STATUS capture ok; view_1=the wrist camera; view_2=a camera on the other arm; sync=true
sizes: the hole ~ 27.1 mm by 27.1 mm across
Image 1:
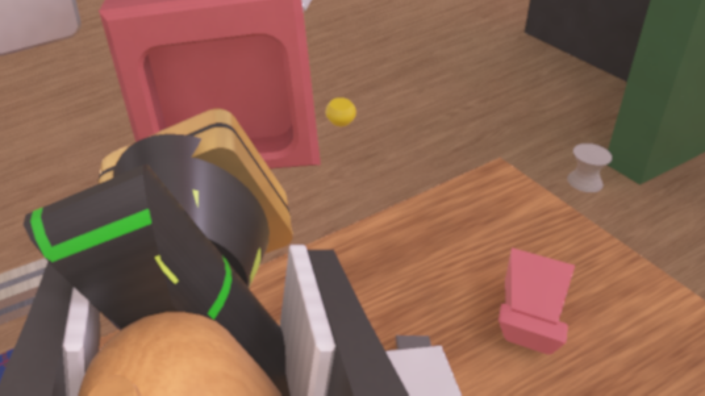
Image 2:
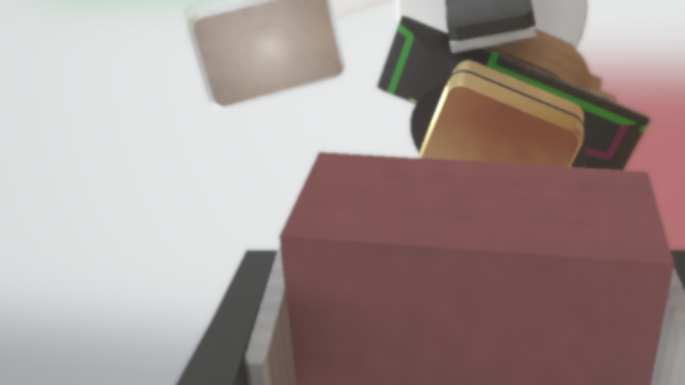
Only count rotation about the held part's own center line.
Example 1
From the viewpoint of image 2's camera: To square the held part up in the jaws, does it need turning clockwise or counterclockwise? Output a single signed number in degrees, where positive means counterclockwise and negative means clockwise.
32
